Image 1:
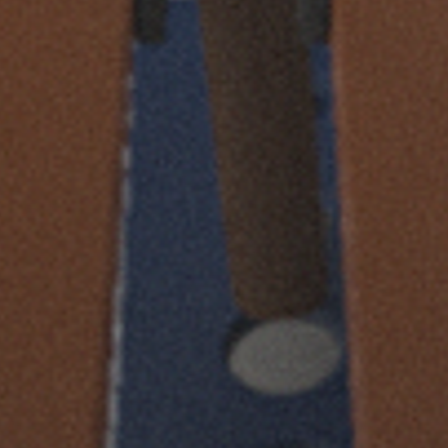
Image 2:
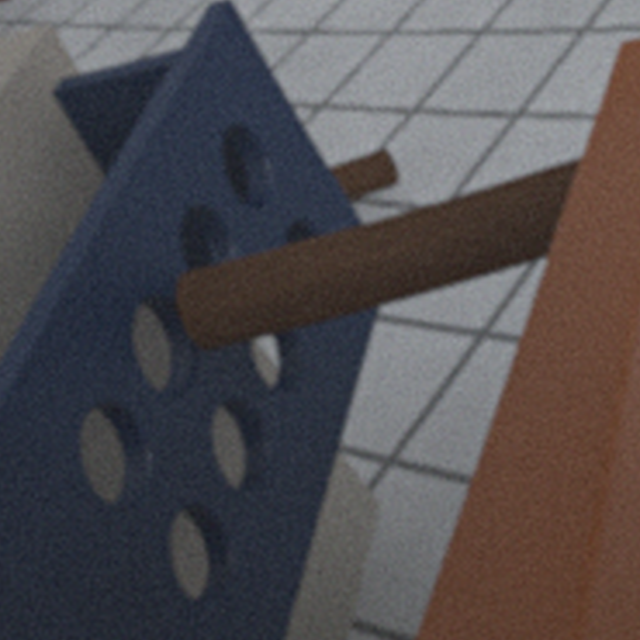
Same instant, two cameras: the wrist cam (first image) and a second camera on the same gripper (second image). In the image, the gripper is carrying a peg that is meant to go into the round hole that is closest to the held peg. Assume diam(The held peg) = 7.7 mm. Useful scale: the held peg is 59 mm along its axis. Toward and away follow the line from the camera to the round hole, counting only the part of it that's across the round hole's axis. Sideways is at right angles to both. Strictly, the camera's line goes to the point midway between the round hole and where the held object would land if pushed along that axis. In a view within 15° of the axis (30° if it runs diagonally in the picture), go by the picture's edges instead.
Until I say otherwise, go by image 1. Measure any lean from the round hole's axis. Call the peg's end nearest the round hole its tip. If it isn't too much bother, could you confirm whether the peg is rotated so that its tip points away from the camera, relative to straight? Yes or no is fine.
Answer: No
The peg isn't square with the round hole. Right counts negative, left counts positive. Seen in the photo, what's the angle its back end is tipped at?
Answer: -3°
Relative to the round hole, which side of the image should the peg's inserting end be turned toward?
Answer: Right
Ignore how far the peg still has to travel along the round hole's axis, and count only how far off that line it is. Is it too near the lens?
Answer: No
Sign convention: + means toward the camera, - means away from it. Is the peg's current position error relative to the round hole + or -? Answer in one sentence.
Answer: The error is -.
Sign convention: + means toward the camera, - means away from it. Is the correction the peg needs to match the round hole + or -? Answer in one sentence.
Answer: The correction is +.
